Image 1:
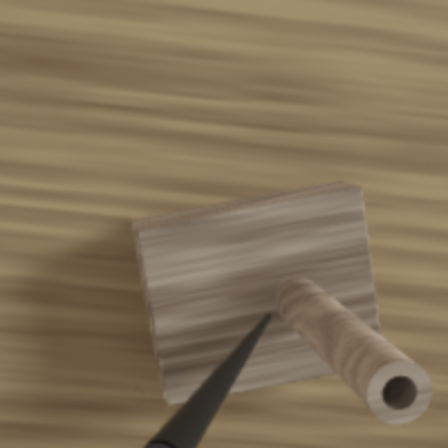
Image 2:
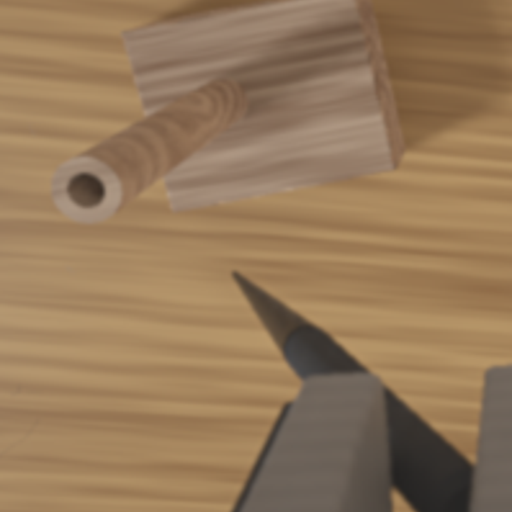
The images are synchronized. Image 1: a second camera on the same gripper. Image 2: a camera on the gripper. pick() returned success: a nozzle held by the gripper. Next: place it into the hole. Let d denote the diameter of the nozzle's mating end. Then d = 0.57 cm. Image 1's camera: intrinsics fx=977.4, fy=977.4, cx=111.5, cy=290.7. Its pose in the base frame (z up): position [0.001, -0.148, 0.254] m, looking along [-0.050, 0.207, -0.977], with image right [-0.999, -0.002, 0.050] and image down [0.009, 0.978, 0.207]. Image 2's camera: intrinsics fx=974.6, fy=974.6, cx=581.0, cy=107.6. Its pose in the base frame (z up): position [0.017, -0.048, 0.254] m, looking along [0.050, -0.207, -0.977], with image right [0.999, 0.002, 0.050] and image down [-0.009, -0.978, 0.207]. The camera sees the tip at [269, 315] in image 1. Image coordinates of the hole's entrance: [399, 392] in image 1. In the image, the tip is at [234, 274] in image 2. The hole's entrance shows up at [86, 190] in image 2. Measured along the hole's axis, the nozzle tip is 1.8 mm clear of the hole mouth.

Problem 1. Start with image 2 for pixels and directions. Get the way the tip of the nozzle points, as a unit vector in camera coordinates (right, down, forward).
[-0.49, -0.03, 0.87]
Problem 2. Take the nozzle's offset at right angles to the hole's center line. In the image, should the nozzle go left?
Yes
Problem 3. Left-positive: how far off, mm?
-23.8 mm
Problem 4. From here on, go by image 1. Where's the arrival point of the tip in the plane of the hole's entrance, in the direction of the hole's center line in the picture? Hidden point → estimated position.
[266, 313]
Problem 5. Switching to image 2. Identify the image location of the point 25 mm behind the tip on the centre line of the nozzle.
[264, 304]
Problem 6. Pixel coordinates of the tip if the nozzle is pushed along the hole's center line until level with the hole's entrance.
[237, 270]
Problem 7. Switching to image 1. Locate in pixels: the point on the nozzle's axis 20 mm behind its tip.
[234, 362]
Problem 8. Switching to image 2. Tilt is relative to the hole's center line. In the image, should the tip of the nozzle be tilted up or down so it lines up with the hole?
up
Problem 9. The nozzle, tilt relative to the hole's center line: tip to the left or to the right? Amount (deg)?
26.3° left
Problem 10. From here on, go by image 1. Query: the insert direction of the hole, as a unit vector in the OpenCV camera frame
[-0.05, -0.21, 0.98]
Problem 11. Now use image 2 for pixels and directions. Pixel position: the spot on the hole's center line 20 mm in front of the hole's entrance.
[25, 230]
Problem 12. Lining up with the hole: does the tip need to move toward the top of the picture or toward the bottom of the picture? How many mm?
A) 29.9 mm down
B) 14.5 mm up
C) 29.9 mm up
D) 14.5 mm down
B
